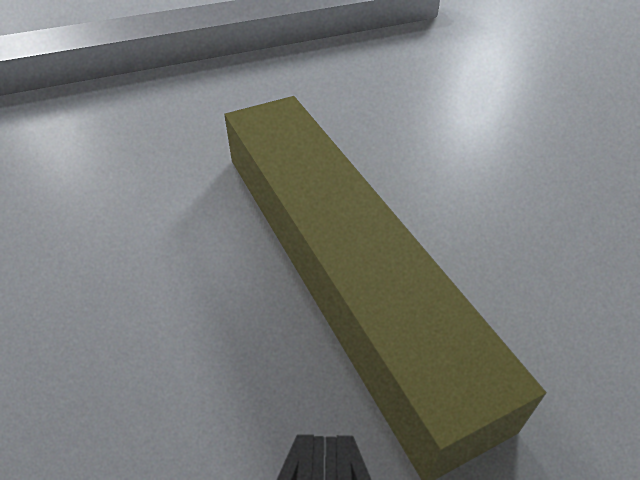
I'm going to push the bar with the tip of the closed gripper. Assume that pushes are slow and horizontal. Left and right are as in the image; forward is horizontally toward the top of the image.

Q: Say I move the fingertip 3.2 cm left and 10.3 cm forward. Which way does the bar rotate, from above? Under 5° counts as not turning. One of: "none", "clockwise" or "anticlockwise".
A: none
